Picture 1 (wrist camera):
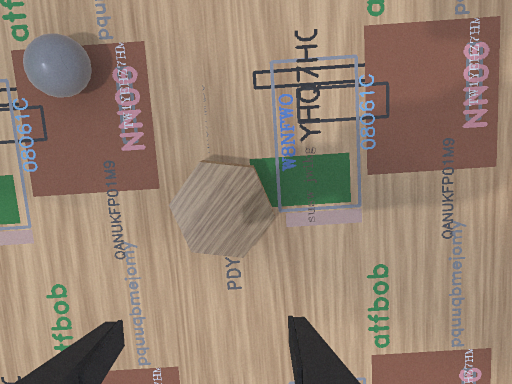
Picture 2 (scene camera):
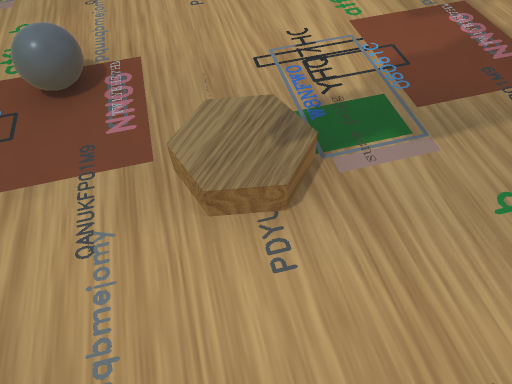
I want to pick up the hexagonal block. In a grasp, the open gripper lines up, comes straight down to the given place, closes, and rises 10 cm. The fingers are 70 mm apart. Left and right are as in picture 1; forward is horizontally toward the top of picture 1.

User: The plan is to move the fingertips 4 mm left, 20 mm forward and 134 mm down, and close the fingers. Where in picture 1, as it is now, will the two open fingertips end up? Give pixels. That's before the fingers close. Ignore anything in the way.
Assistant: (176, 218) and (268, 216)

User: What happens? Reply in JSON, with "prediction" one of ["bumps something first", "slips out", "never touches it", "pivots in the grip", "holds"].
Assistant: {"prediction": "bumps something first"}

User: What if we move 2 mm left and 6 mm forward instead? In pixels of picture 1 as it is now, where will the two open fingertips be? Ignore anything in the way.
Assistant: (119, 319) and (284, 315)

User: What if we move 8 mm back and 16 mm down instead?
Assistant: (136, 330) and (285, 326)

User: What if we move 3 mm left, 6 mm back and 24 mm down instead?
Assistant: (134, 318) and (276, 314)

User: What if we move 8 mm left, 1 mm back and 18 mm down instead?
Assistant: (120, 314) and (269, 310)

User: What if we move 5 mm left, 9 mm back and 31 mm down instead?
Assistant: (135, 318) and (272, 315)
